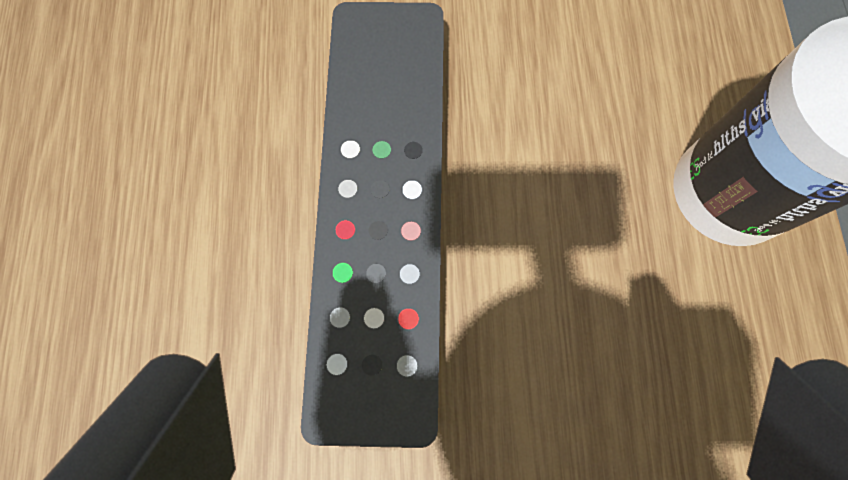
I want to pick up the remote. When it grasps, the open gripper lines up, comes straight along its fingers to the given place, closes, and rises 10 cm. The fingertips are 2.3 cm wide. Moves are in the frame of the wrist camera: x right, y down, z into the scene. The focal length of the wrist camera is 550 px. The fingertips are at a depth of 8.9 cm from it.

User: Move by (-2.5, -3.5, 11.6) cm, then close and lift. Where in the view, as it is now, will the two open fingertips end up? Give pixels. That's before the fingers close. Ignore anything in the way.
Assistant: (271, 221) and (501, 222)

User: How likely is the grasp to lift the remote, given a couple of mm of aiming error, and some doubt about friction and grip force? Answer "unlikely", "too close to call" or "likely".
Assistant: likely
